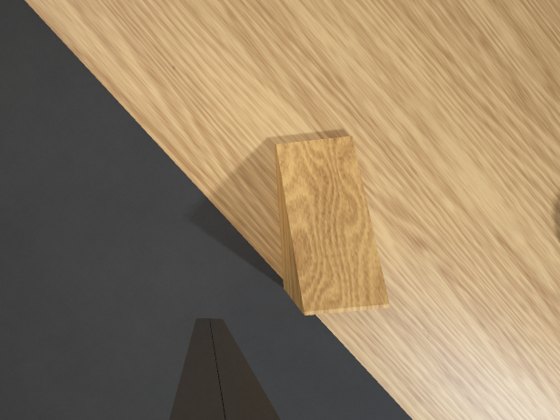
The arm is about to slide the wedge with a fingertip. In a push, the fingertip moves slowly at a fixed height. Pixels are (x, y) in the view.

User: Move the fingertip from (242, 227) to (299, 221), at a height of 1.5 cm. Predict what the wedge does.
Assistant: It slides, and turns clockwise by about 10° (seen from above).

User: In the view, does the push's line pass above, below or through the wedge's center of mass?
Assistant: Above it

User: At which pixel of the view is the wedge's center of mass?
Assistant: (324, 240)

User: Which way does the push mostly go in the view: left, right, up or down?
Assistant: right
